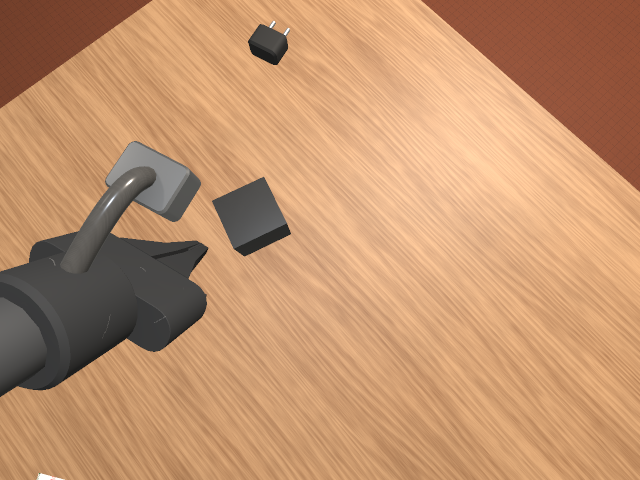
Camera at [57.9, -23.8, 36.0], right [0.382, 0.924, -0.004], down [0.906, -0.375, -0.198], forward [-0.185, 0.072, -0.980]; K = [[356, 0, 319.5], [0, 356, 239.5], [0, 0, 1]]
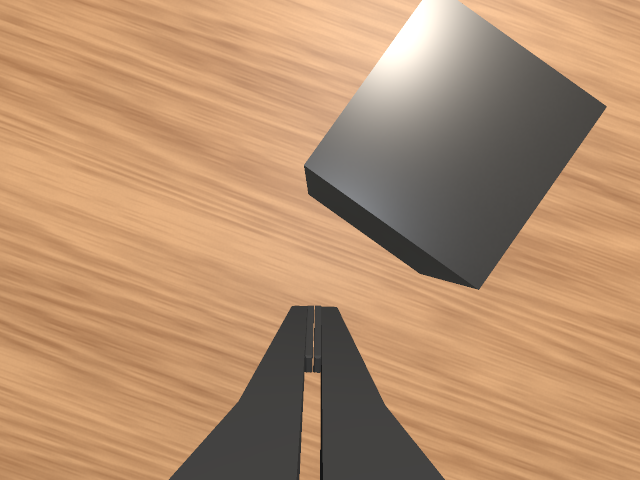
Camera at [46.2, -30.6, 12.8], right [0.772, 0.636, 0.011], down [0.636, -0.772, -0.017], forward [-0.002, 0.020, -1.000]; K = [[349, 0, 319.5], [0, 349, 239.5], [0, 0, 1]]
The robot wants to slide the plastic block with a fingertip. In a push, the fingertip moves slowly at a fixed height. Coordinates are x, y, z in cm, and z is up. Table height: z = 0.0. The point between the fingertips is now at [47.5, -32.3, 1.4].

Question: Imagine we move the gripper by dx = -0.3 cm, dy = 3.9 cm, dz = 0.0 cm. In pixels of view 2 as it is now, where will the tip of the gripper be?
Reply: [382, 214]

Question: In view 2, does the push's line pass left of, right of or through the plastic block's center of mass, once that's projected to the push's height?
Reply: Through it

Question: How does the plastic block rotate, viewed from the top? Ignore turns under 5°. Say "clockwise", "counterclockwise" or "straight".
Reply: straight
